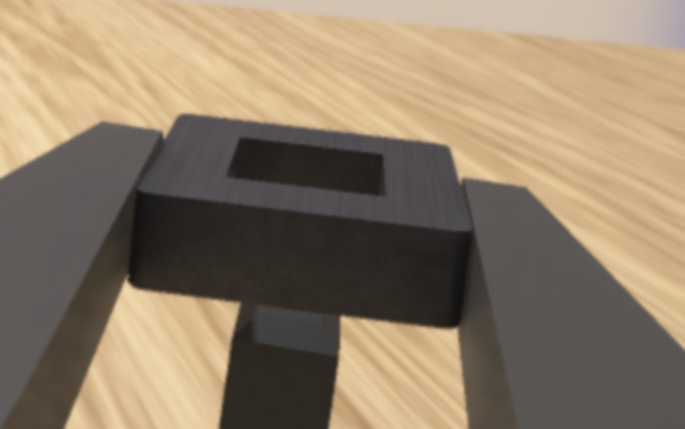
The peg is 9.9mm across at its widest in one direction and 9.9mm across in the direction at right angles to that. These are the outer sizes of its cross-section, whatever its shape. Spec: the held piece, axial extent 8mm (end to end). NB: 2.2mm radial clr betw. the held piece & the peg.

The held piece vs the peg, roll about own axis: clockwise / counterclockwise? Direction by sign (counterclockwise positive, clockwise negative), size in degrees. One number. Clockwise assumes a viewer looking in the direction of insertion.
0

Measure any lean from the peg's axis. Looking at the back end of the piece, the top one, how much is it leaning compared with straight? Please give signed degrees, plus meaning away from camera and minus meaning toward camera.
-2°

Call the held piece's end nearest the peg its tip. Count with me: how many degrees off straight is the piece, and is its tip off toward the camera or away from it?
2 degrees, away from the camera.

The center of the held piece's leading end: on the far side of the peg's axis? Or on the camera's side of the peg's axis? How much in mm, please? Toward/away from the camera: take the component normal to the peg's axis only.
0.3 mm to the camera's side

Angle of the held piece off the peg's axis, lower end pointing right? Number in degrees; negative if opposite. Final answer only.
2

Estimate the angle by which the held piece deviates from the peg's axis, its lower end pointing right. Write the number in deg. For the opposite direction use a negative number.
2
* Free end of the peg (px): [291, 306]
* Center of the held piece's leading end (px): [299, 253]
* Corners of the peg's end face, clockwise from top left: [262, 290], [323, 300], [321, 323], [257, 312]
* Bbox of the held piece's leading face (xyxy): [123, 191, 462, 333]
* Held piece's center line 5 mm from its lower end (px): [304, 201]
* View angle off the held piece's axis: 71 degrees
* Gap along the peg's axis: 5.1 mm
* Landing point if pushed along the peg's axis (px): [291, 307]
